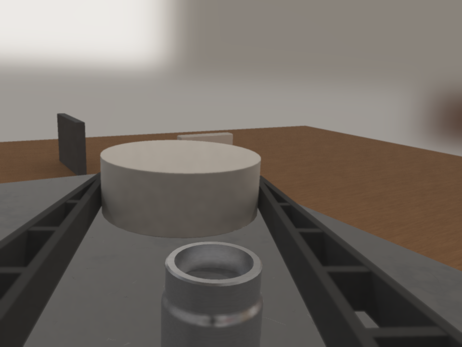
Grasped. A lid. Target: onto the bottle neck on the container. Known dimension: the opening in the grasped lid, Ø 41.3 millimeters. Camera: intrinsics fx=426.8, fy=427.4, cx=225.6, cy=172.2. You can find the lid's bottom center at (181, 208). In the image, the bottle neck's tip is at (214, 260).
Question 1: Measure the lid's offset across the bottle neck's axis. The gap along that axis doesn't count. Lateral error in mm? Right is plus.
-12 mm
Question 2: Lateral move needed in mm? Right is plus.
12 mm
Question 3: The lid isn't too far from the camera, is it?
No, it isn't.
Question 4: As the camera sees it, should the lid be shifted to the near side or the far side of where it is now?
the far side
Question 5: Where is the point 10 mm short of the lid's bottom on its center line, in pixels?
(181, 175)
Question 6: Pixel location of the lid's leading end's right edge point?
(256, 210)
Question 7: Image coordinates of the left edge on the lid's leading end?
(104, 206)
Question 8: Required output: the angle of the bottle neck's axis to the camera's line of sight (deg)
64
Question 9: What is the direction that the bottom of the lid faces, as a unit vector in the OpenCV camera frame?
[-0.04, 0.97, 0.24]
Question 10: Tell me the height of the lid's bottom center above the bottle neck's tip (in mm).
38
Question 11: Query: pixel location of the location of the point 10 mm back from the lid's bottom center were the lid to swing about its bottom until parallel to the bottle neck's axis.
(181, 175)
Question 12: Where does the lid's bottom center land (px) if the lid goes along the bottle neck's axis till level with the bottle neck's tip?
(178, 321)
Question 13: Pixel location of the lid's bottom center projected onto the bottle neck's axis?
(217, 172)
